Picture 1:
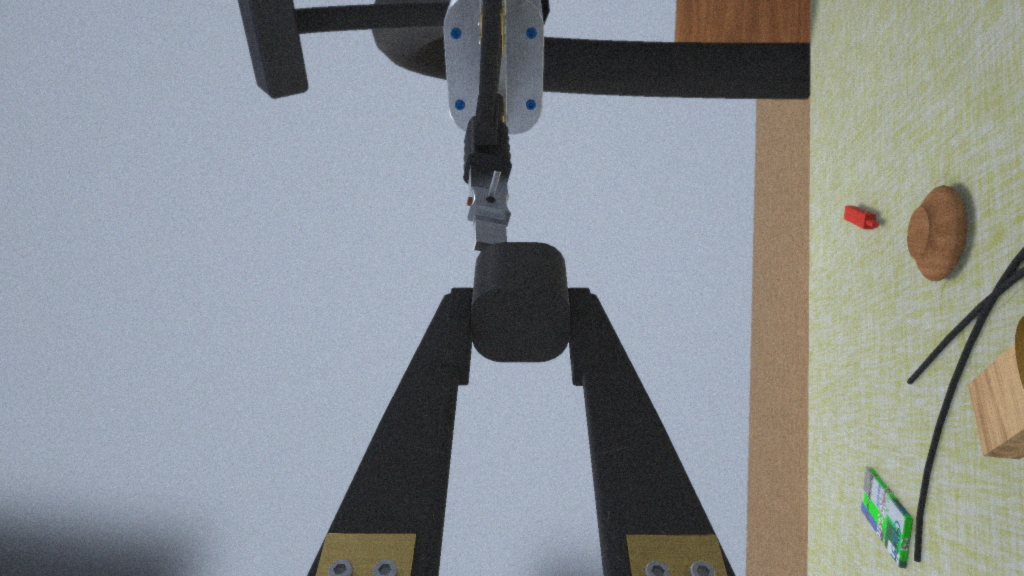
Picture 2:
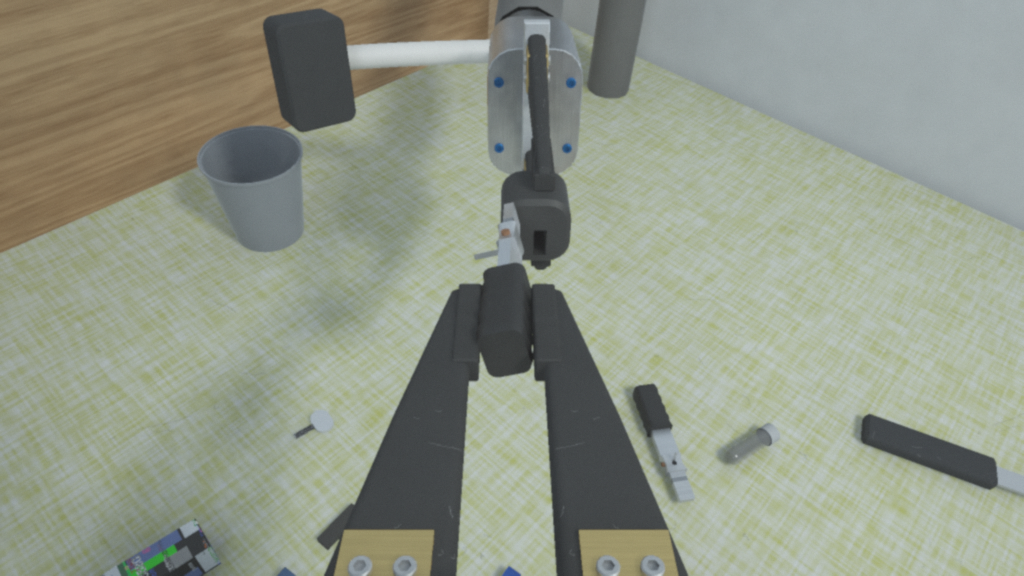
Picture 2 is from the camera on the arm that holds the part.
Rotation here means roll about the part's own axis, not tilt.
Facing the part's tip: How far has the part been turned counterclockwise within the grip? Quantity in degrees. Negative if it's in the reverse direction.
-15

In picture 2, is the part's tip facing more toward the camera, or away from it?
away

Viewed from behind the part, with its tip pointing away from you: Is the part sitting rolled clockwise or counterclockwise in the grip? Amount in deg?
15 deg counterclockwise

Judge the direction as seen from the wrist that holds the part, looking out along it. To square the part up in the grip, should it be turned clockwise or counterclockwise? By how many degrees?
15 deg clockwise

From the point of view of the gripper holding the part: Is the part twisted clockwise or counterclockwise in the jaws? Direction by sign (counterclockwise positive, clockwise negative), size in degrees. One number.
15
